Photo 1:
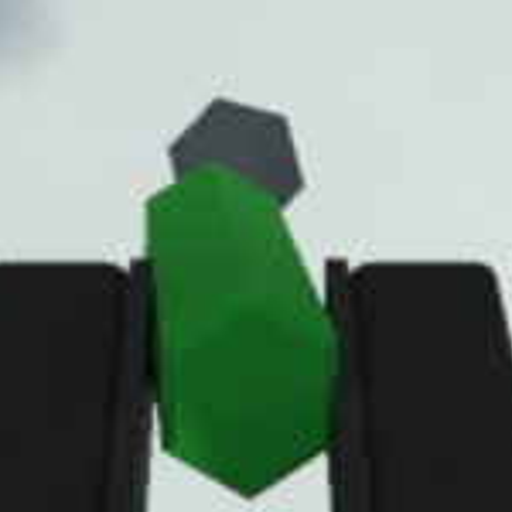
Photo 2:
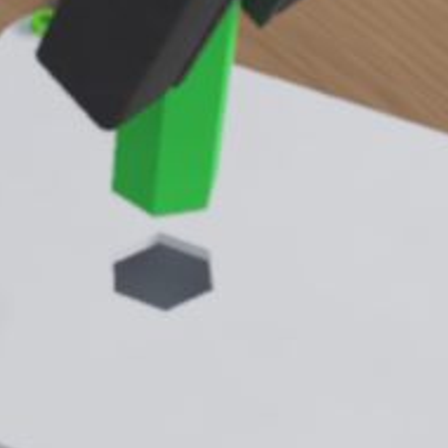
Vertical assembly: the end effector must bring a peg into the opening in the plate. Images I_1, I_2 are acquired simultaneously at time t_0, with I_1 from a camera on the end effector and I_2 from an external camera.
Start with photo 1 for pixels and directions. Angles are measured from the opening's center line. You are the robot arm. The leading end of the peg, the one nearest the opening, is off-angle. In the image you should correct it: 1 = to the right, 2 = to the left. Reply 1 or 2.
1

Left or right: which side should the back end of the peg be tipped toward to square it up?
Left

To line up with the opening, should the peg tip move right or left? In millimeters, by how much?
Right, 3 mm

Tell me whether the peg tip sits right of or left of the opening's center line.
Left

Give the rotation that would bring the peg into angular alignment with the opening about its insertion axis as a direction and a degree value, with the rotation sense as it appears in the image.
anticlockwise 15 deg

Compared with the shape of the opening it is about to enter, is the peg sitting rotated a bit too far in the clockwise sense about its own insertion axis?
Yes

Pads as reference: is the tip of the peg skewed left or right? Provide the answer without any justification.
Left

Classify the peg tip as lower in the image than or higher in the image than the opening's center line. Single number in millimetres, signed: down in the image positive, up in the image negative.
2

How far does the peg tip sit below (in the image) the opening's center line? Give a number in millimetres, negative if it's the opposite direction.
2

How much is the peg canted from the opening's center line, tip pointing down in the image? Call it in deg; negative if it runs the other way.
0

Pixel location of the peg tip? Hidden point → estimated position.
(209, 235)

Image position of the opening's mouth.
(235, 168)

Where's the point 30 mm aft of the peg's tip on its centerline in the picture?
(238, 347)

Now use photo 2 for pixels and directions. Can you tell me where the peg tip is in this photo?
(164, 188)

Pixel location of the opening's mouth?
(162, 270)

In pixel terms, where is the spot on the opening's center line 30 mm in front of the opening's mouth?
(169, 93)

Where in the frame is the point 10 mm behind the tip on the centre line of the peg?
(170, 123)

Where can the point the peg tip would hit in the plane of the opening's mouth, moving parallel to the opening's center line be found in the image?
(160, 287)

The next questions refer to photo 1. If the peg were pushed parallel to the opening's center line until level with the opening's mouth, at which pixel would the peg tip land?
(211, 187)

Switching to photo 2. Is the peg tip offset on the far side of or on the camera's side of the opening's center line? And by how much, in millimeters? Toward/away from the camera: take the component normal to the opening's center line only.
Camera's side, 3 mm
